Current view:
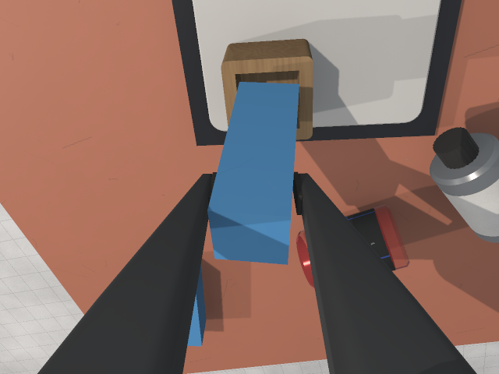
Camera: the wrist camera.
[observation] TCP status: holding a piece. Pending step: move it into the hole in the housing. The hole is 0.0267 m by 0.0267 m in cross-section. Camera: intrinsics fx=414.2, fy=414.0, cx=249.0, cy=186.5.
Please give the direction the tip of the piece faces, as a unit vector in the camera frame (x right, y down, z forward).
[0.12, -0.71, 0.69]

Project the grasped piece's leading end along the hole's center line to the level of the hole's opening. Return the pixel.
(269, 100)

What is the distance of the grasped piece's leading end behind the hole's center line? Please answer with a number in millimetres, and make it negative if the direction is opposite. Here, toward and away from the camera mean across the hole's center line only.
-0.7

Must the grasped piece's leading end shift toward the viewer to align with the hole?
No

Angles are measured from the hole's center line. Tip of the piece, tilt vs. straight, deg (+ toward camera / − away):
11°

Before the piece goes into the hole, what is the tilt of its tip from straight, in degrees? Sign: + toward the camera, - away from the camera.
+11°

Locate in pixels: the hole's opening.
(268, 102)

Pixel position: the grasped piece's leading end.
(269, 107)

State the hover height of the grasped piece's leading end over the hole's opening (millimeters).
7.4

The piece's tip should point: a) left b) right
a

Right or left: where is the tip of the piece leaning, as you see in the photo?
right

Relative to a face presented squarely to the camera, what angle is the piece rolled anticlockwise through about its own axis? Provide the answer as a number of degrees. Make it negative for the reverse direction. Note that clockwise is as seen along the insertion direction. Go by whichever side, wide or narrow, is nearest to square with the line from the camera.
7

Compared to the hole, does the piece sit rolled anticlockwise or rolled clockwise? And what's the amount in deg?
4 degrees clockwise

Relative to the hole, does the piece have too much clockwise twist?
Yes.

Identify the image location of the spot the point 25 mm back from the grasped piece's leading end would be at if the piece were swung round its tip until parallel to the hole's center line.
(268, 136)

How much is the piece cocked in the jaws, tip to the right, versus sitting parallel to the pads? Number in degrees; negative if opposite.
6

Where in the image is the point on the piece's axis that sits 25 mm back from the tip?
(263, 146)
